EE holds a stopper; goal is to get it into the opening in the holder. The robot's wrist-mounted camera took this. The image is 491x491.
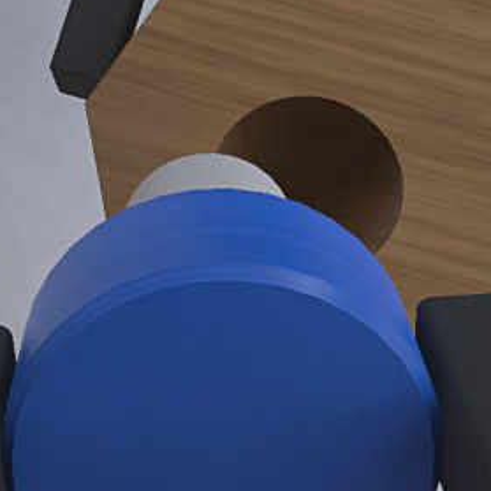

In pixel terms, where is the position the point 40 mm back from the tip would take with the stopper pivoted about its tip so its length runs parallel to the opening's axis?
[137, 404]
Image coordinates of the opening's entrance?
[304, 190]
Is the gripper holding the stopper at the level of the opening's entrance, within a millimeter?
No
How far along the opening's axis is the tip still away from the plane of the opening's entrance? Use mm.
26.7 mm
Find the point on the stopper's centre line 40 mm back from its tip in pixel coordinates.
[220, 434]
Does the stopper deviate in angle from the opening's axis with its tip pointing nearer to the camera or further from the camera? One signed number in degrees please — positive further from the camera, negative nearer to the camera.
-1
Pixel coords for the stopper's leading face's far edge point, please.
[185, 307]
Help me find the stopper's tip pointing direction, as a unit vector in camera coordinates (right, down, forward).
[-0.01, -0.41, 0.91]
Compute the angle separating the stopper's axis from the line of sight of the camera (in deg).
24°
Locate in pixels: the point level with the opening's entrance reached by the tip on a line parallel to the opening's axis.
[236, 163]
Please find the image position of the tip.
[207, 234]
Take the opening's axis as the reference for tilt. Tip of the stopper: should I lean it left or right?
Right.
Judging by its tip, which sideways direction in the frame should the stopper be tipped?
Right
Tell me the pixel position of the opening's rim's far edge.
[277, 275]
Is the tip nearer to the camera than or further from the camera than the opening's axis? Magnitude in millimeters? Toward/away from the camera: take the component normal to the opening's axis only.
Nearer, 0.8 mm
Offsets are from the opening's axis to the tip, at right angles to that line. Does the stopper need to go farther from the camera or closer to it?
Farther from the camera, by 0.8 mm.
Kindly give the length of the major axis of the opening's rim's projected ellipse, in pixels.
195 px
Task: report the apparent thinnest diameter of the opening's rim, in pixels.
183 px
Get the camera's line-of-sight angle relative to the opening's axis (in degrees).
19°
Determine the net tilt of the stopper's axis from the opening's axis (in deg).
10°
